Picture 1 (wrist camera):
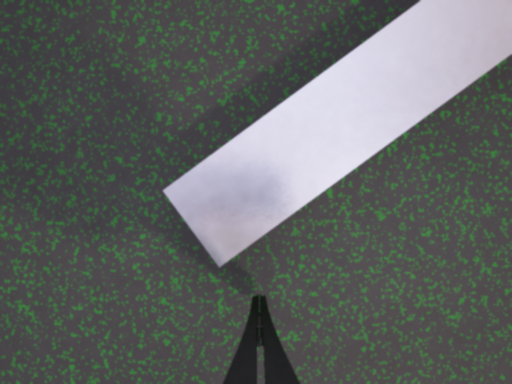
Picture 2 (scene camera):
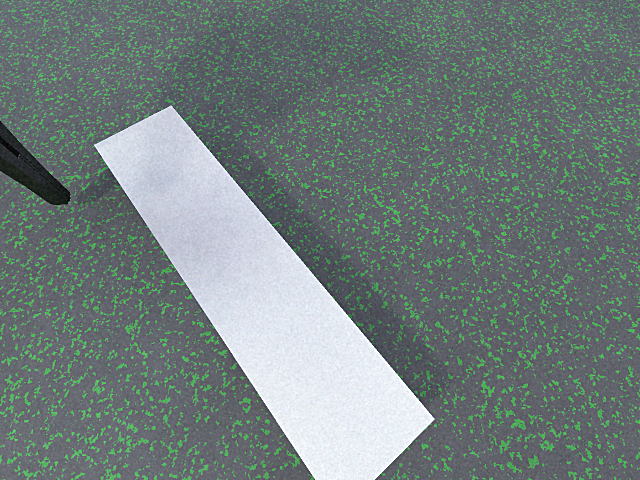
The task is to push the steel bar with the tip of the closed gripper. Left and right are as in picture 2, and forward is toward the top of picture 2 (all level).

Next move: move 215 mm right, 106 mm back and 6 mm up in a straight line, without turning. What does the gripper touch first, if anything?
The steel bar
